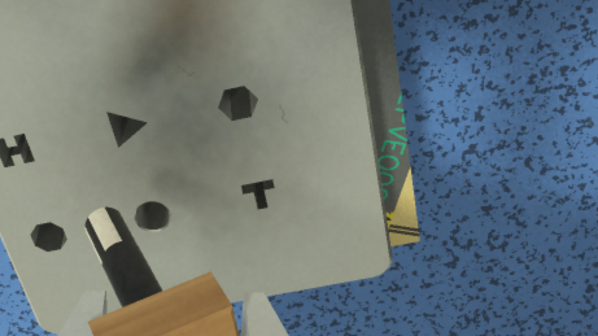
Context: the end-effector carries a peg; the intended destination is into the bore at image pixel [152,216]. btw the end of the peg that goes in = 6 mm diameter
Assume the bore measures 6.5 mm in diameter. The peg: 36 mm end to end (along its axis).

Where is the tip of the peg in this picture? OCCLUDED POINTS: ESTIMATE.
(103, 223)
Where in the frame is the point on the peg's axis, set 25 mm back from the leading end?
(155, 324)
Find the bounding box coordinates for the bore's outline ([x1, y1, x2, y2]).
[135, 202, 169, 230]
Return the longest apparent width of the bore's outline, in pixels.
34 px
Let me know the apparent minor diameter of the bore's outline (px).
28 px
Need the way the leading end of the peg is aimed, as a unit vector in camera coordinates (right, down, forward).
[-0.35, -0.53, 0.77]
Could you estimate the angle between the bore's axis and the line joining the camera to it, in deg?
34°
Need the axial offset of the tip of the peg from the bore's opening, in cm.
2.8 cm
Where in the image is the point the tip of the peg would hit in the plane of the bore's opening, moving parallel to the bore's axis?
(117, 133)
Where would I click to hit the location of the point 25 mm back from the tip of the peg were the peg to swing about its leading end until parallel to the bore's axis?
(88, 332)
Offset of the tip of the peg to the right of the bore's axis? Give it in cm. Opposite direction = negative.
-0.8
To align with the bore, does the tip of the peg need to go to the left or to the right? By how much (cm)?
Right, 0.8 cm
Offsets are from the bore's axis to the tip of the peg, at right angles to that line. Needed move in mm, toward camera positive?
-17 mm
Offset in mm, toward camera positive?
17 mm
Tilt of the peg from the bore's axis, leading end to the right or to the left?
Left
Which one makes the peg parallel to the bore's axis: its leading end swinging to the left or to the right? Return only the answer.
Right
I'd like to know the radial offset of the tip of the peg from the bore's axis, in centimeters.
1.9 cm
